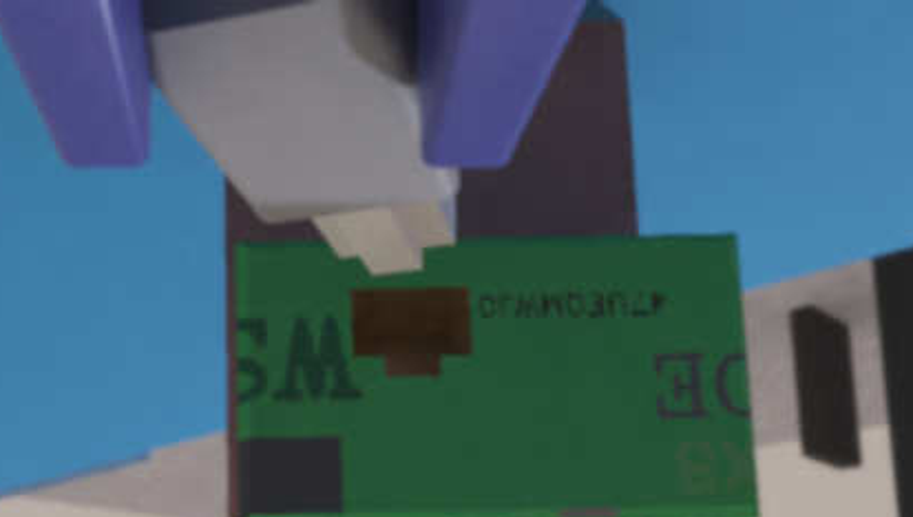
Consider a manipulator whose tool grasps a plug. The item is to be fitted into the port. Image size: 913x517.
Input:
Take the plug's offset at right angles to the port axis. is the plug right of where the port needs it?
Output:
no

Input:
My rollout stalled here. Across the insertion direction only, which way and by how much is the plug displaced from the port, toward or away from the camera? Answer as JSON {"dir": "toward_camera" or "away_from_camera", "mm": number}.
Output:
{"dir": "away_from_camera", "mm": 7}

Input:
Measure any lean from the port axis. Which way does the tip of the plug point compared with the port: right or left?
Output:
Right

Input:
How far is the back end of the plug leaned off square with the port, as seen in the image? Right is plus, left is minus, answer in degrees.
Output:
-18°

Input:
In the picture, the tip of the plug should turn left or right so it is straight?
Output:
left
